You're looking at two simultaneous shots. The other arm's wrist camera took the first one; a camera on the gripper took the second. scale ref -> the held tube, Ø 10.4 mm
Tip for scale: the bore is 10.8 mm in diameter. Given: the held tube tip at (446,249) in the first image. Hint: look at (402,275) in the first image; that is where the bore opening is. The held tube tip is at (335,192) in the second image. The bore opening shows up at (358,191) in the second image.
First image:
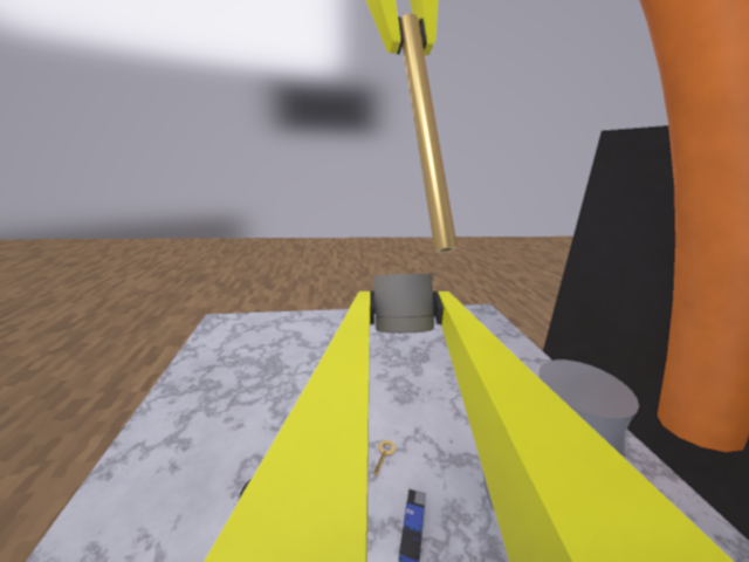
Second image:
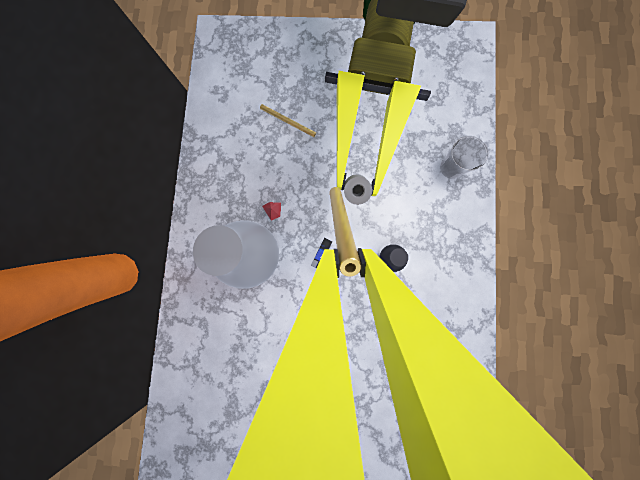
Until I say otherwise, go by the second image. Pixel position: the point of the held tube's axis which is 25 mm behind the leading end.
(337,201)
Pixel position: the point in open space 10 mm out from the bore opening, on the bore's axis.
(358,192)
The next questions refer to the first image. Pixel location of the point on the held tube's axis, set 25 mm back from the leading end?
(437,198)
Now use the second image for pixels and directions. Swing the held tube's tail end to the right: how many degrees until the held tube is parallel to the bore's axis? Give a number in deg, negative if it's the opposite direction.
-4
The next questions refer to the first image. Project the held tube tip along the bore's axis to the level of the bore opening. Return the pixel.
(447,274)
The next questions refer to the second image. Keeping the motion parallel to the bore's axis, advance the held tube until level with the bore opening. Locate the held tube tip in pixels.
(335,190)
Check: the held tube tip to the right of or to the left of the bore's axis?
Left
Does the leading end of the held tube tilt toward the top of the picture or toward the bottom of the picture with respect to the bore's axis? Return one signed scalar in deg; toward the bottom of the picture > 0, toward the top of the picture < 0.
-8
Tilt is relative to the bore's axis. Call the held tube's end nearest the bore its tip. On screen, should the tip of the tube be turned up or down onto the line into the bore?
down
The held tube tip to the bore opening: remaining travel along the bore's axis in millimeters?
12 mm
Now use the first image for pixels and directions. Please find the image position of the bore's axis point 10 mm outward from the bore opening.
(402,253)
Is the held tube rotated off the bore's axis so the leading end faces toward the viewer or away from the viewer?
Toward
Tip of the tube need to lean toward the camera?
No
